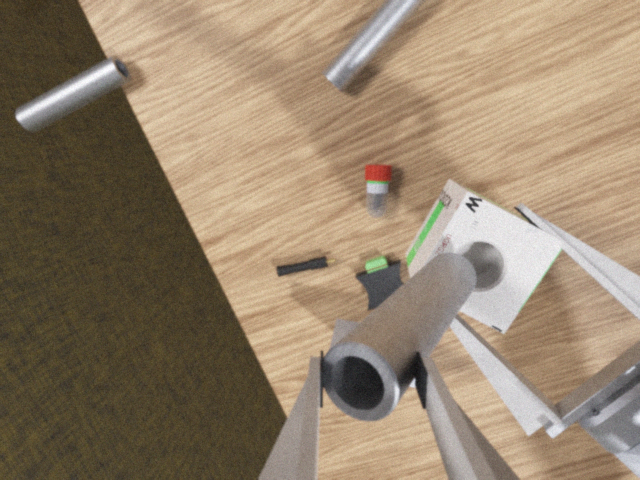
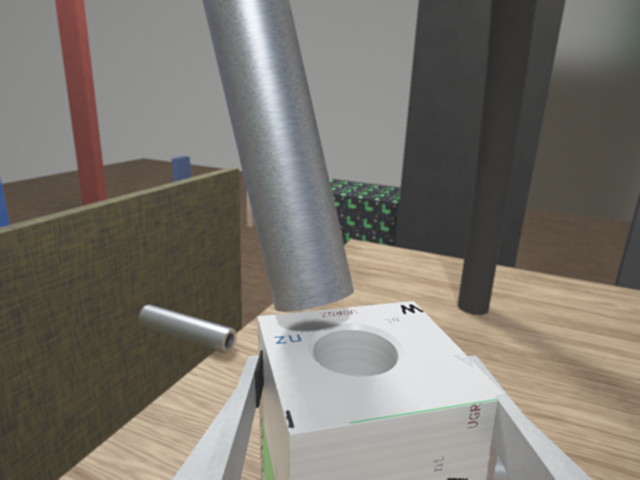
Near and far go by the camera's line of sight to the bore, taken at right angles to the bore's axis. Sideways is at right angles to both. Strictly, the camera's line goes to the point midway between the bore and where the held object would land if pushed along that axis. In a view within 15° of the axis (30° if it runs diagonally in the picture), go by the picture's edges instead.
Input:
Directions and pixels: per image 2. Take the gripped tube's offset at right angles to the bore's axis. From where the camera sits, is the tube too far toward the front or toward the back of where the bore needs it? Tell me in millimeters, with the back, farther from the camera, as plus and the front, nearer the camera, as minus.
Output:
+9.7 mm
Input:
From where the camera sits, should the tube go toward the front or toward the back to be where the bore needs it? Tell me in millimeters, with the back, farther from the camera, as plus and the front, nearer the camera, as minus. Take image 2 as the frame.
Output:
-9.7 mm
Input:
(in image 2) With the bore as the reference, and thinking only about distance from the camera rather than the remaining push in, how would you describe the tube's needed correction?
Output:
Closer to the camera
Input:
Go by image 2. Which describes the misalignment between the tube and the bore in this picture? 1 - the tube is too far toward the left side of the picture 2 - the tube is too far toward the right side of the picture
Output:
1
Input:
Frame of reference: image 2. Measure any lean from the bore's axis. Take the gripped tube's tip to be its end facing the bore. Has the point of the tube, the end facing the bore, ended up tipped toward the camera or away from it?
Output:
Toward the camera
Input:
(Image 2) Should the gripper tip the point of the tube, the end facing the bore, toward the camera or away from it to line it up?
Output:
Away from it
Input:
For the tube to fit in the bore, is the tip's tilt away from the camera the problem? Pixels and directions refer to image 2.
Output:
No
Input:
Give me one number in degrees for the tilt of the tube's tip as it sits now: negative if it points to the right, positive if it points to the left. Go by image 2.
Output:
-15.2°
